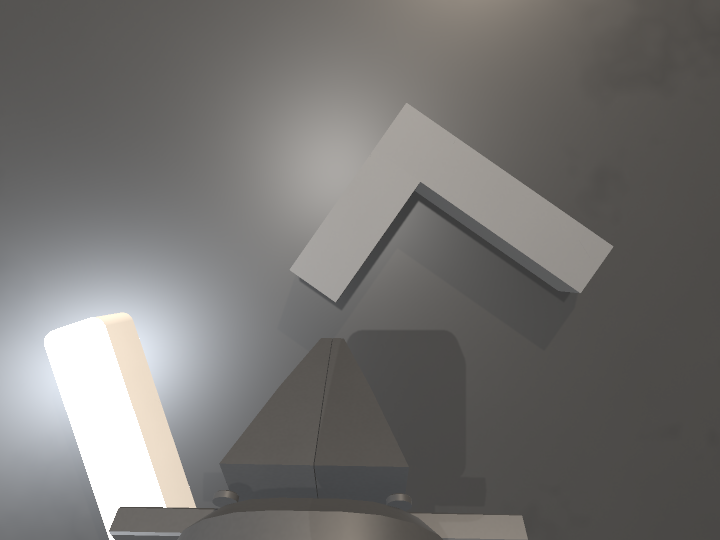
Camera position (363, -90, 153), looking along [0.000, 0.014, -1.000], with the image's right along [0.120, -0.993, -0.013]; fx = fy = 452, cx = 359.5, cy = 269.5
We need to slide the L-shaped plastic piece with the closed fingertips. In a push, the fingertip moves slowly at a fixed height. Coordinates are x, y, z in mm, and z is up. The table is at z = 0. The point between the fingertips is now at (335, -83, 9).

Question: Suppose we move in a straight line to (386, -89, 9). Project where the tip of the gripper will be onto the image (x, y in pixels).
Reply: (370, 197)

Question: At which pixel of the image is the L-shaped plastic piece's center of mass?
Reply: (437, 211)

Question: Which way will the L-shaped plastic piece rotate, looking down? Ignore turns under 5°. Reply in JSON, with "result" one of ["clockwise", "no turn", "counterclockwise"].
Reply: {"result": "clockwise"}

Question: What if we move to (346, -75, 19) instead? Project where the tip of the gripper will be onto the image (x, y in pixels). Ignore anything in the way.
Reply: (306, 321)
